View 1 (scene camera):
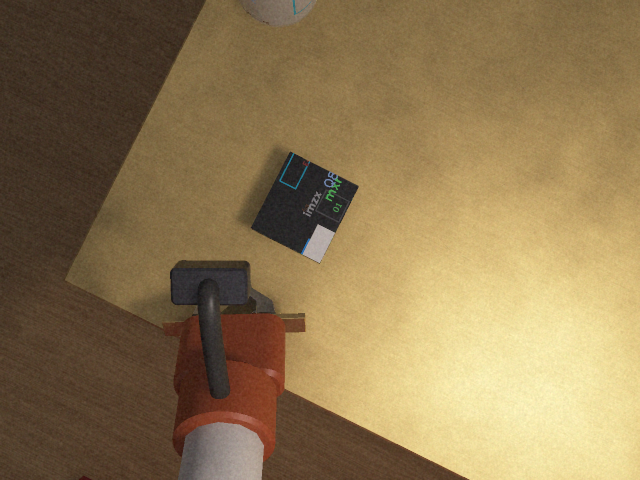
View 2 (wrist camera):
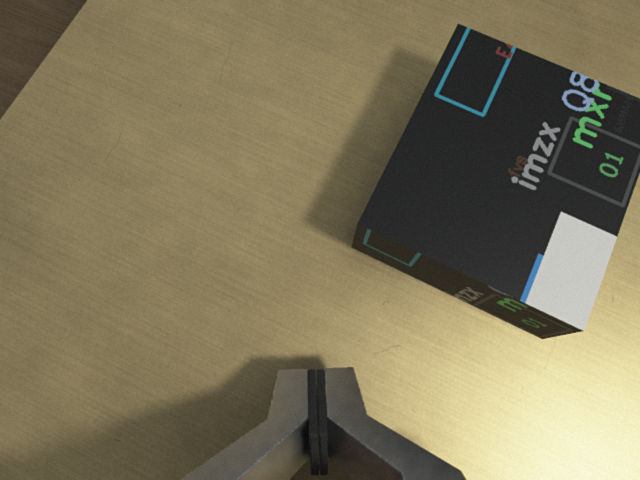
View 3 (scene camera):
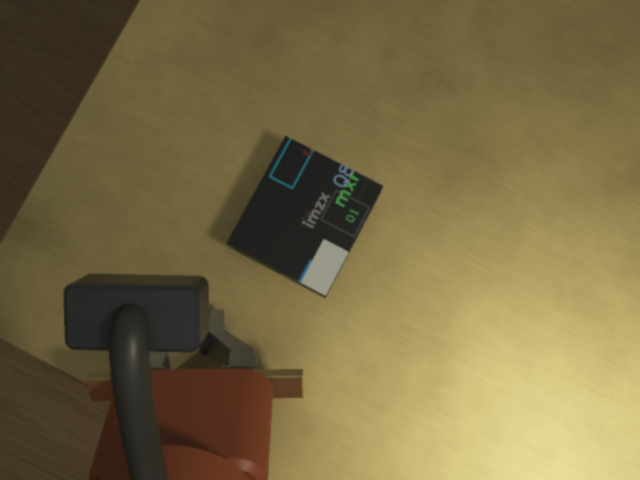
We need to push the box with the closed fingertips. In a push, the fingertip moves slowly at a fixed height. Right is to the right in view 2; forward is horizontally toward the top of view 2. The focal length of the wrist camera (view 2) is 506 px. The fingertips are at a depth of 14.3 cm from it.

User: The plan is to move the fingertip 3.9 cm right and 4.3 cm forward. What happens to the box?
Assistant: It slides along with almost no turn.
